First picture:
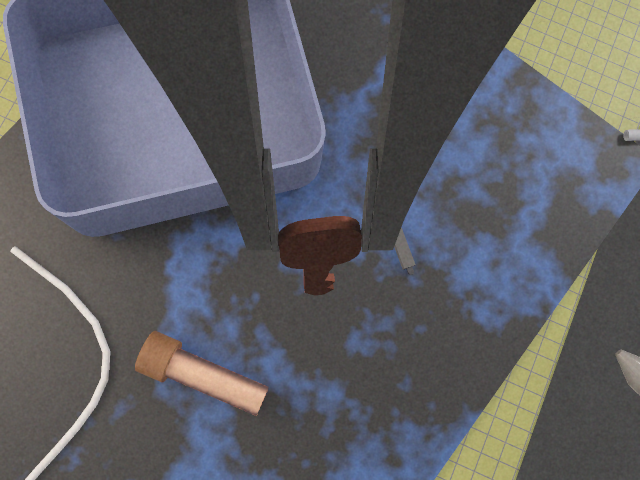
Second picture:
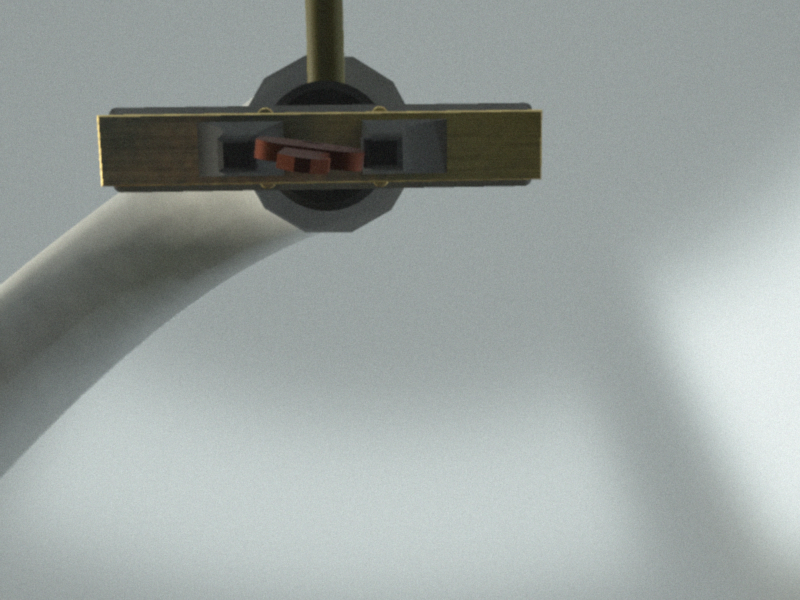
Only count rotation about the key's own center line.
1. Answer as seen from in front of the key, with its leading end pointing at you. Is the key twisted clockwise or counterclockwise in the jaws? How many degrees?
clockwise, 8 deg
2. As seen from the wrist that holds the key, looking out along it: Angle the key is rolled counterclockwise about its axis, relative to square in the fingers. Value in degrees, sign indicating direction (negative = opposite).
8
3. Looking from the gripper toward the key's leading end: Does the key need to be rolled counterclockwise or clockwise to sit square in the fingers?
clockwise
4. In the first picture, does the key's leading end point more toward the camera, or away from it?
away
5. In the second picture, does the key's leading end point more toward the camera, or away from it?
toward
